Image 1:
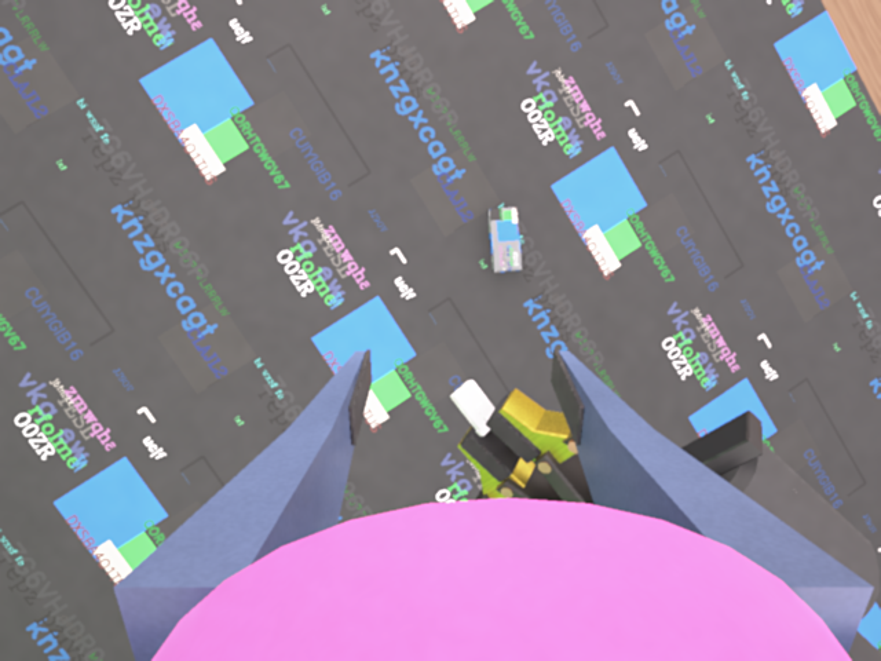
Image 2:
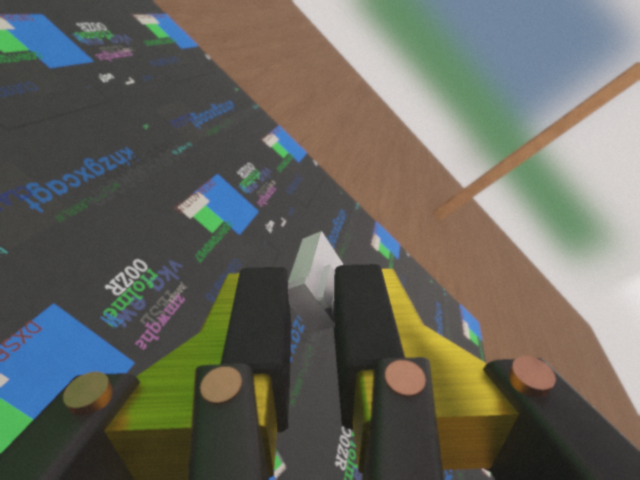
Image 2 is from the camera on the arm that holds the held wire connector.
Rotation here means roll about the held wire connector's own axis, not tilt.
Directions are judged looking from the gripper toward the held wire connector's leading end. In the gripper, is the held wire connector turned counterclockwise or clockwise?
counterclockwise
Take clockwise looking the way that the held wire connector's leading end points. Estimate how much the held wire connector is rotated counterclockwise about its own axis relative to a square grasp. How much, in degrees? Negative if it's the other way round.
+30
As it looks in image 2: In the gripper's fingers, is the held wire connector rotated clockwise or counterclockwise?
counterclockwise
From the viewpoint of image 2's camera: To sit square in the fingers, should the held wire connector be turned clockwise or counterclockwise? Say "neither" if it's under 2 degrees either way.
clockwise
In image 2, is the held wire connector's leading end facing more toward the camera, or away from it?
away
